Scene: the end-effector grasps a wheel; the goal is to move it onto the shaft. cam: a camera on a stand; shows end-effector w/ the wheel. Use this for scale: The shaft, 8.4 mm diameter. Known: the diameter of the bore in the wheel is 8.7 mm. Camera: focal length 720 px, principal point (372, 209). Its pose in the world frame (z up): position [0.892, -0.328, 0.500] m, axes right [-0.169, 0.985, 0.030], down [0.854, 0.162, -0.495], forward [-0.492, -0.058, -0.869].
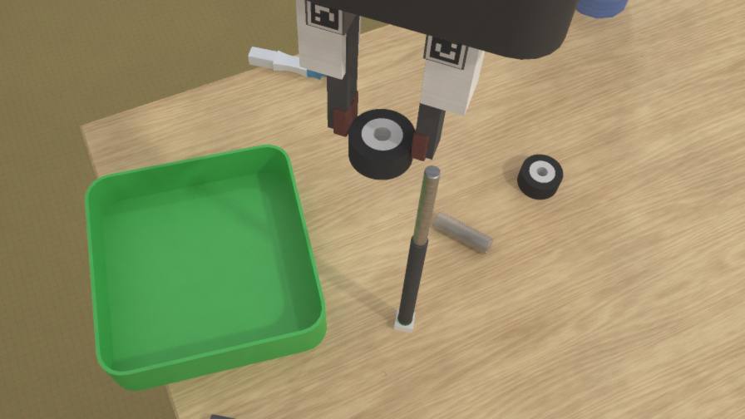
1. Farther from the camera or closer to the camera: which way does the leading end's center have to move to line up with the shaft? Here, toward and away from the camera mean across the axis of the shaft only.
closer
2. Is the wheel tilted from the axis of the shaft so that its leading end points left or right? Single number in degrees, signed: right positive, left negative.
0
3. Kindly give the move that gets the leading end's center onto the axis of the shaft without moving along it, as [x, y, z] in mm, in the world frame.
[3.0, 27.1, 0.2]
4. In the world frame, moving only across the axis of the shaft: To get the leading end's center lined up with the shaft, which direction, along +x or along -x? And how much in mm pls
3 mm +x
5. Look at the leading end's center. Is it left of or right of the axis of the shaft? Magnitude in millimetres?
27 mm left
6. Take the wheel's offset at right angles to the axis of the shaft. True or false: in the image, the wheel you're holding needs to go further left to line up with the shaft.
False
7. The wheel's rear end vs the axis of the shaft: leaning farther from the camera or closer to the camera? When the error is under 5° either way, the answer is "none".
none
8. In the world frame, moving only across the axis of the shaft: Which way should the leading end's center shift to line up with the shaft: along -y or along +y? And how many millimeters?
27 mm +y
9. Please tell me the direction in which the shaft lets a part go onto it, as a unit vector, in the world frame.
[0.07, 0.00, -1.00]
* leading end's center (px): (380, 154)
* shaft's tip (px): (432, 171)
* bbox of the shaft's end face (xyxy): [425, 165, 439, 177]
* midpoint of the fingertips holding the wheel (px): (383, 135)
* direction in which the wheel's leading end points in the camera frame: [-0.04, 0.56, 0.83]
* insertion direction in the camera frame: [-0.04, 0.55, 0.83]
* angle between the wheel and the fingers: 0°
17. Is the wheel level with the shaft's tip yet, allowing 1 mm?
no
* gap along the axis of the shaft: 3 mm
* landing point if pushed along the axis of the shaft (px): (380, 158)
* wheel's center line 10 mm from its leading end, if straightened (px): (381, 142)
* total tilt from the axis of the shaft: 0°
